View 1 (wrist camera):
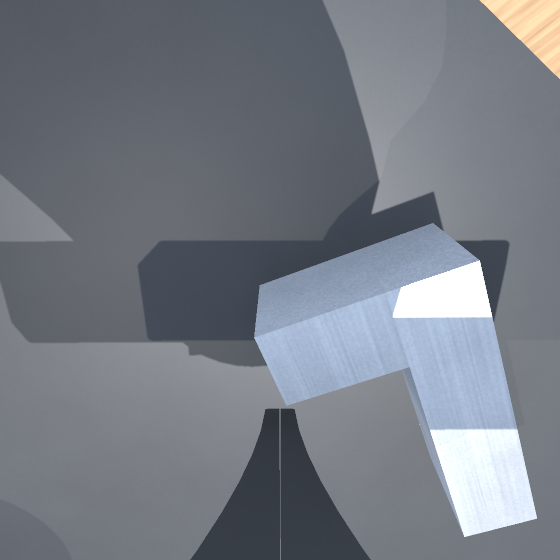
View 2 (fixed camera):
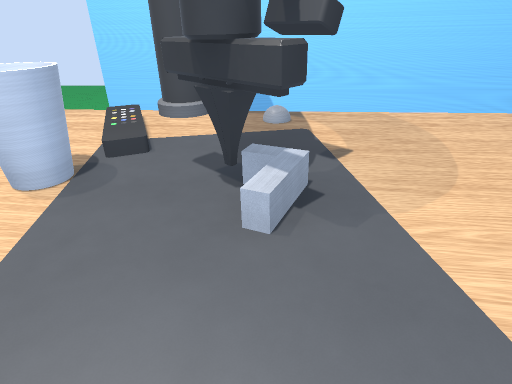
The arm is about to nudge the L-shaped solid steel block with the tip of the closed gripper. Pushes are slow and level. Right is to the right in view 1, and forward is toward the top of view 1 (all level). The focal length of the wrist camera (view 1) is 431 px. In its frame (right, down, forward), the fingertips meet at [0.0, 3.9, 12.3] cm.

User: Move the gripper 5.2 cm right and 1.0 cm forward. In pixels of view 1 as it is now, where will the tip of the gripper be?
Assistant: [467, 388]

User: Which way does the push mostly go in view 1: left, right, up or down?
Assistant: right

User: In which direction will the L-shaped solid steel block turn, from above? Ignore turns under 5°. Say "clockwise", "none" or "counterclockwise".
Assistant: counterclockwise

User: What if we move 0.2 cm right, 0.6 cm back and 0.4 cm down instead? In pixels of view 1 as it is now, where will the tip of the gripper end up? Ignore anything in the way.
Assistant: [285, 421]

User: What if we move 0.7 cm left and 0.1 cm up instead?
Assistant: [254, 419]
